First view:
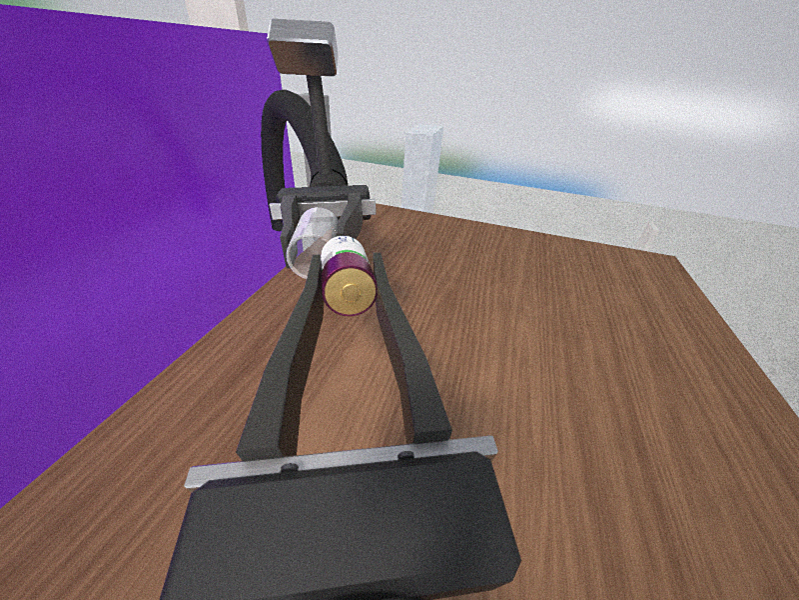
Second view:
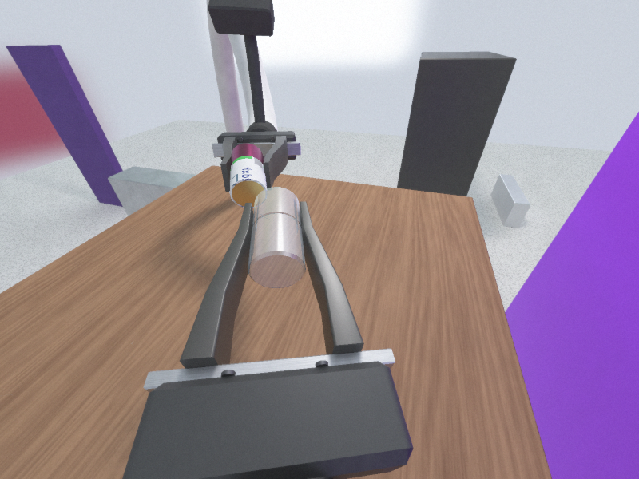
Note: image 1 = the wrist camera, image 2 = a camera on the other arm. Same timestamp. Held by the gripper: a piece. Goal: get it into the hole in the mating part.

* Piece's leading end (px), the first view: [343, 257]
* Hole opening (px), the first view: [312, 258]
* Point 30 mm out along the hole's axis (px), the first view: [306, 280]
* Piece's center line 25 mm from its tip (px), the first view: [346, 272]
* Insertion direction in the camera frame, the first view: [-0.13, -0.51, 0.85]
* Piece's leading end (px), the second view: [248, 194]
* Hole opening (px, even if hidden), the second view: [277, 205]
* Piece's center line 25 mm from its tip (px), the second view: [248, 174]
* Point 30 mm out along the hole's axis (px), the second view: [277, 182]
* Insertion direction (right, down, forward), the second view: [0.12, 0.69, -0.71]
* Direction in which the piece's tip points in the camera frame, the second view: [0.20, 0.73, -0.65]
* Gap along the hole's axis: 9.3 mm
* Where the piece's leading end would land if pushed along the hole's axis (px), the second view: [247, 202]
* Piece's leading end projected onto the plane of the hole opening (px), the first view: [343, 251]
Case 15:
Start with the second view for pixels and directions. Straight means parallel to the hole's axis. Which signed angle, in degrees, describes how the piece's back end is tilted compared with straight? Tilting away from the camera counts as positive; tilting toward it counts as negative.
-3°
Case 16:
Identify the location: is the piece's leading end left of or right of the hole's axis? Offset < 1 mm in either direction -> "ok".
Left
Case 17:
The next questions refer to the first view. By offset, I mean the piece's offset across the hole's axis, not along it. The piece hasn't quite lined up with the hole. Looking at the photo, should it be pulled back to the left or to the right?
It should be pulled back to the left.
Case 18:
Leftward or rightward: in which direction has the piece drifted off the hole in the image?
Rightward
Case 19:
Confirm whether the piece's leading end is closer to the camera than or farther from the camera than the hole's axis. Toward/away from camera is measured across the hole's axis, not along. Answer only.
Closer
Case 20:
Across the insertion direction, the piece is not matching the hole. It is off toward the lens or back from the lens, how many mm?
Toward the lens, 8.2 mm.
